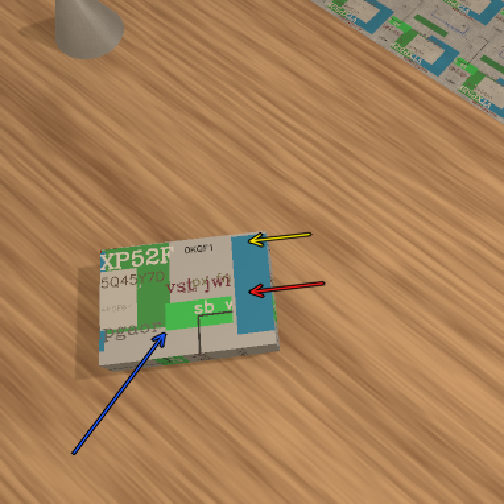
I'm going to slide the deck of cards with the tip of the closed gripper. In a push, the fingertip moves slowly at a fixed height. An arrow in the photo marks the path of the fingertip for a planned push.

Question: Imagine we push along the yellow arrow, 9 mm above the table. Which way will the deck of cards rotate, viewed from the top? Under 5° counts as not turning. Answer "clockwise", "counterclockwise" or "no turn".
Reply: counterclockwise
